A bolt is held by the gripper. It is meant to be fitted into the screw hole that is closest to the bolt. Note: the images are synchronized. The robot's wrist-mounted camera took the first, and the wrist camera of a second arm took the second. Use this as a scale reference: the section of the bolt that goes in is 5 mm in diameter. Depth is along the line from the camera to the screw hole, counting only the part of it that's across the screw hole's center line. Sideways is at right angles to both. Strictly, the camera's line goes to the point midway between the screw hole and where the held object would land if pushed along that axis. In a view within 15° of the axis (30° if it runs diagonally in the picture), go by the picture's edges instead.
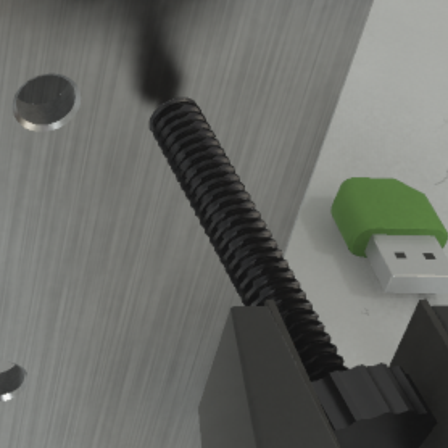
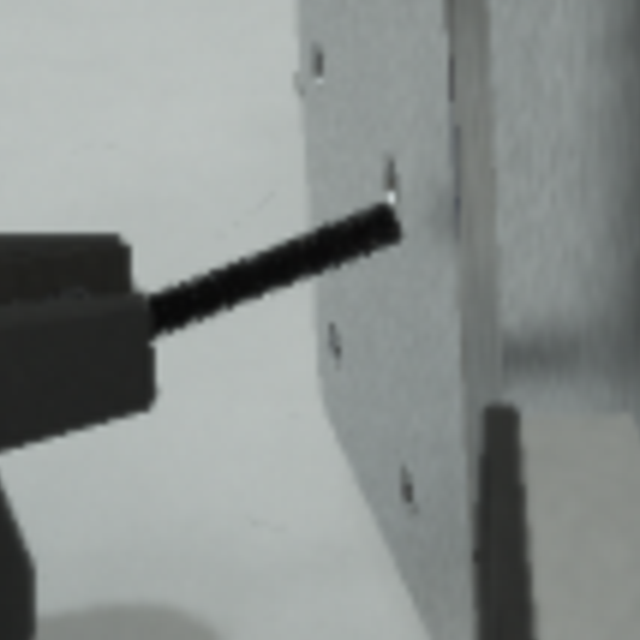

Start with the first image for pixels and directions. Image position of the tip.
(172, 114)
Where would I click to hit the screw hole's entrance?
(46, 103)
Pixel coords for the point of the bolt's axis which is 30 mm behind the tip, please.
(311, 366)
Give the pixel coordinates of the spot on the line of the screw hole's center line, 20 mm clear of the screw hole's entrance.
(85, 231)
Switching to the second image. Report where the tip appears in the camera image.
(393, 221)
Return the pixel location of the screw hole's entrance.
(391, 180)
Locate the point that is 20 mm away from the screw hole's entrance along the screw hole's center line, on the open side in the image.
(214, 203)
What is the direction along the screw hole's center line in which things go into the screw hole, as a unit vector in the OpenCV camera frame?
[0.98, -0.11, 0.14]
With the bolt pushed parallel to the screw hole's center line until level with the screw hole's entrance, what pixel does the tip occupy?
(416, 218)
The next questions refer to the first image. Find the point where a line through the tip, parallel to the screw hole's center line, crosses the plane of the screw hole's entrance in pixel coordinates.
(166, 100)
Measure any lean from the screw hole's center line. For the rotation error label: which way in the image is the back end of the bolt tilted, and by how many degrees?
Right, 5°
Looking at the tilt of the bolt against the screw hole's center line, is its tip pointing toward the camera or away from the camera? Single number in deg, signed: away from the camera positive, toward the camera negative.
-14
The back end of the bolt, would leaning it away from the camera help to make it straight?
No
